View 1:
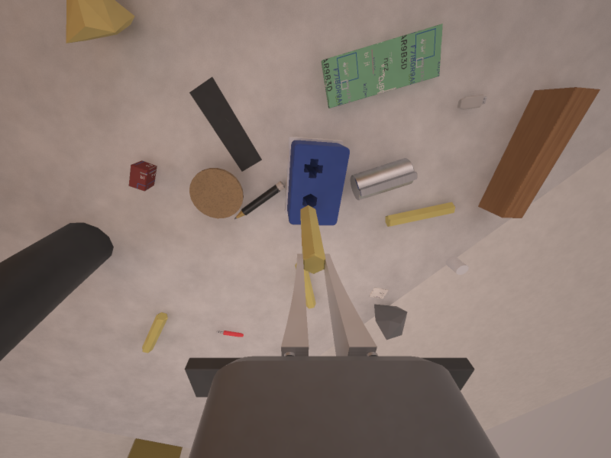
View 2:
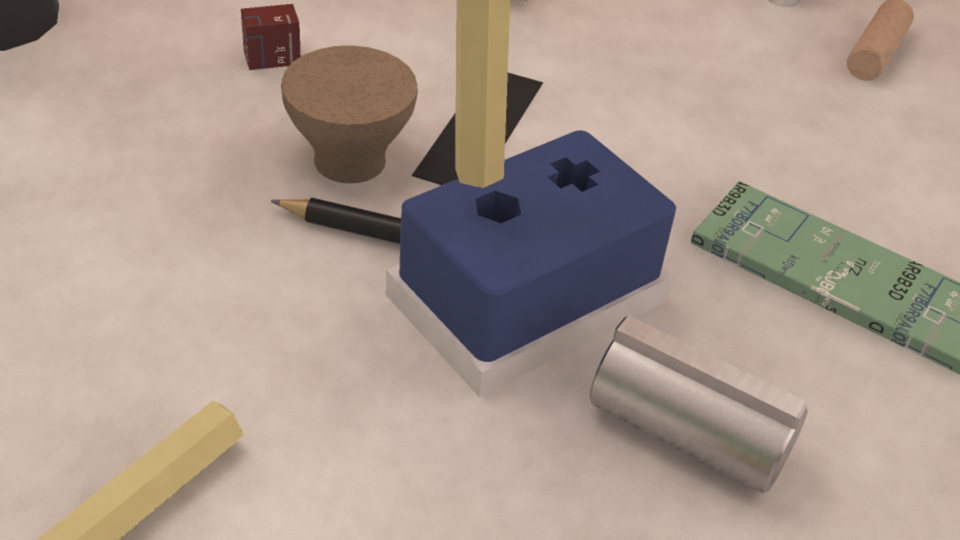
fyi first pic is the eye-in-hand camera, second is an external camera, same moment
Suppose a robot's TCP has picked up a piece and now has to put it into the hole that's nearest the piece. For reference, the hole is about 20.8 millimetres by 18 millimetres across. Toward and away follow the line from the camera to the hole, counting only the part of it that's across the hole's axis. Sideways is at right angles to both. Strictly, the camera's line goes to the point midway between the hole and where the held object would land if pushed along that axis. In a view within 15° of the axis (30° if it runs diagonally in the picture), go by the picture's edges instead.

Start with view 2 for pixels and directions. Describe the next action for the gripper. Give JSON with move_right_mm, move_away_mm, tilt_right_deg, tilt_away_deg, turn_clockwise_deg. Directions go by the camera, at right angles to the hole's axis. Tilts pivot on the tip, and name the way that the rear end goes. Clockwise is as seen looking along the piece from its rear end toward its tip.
{"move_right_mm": 8.9, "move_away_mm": 2.3, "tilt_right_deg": 3, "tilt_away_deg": -4, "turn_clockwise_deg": 4}
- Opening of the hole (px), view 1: (309, 201)
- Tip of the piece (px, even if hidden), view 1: (307, 212)
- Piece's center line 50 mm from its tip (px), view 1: (310, 232)
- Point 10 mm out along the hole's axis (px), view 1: (311, 204)
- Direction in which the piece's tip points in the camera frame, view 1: [0.00, -0.48, 0.88]
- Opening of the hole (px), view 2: (498, 206)
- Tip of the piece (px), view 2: (479, 175)
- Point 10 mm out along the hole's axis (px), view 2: (500, 188)
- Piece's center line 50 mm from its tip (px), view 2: (481, 65)
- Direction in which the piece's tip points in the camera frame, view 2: [-0.02, 0.77, 0.64]
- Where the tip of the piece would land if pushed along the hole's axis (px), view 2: (476, 208)
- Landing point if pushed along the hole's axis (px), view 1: (305, 207)

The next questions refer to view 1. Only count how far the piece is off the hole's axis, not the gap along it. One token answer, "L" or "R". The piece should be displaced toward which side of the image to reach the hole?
R

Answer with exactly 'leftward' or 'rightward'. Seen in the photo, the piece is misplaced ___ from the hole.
leftward

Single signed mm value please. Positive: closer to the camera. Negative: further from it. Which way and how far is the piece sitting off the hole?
-6
